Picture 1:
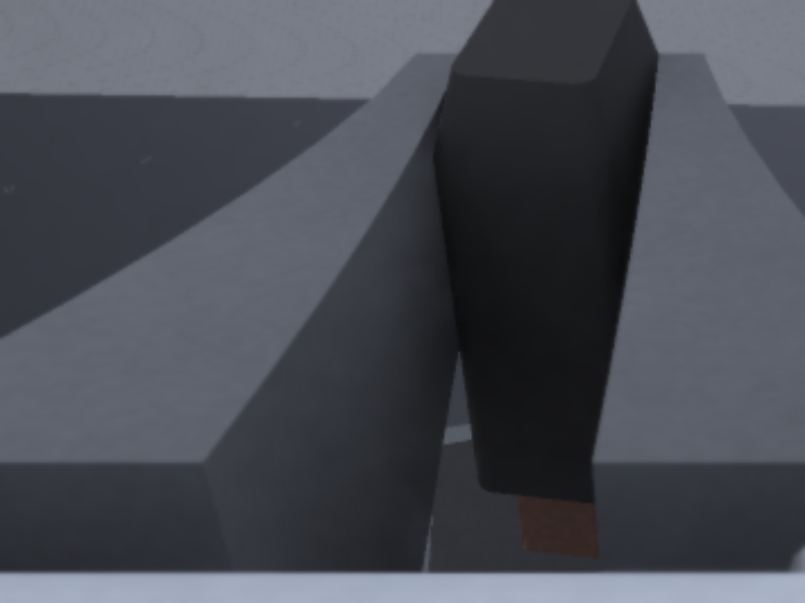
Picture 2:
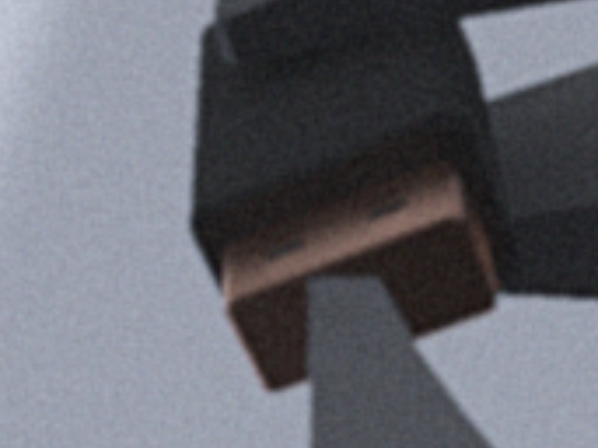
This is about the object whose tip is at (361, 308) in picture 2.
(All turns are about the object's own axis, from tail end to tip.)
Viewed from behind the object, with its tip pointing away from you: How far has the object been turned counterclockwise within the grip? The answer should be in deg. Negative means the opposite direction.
-9
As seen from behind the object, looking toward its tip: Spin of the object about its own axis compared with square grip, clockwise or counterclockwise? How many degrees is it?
Clockwise, 9°
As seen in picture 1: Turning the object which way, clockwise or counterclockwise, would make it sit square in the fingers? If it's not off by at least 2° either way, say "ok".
Counterclockwise
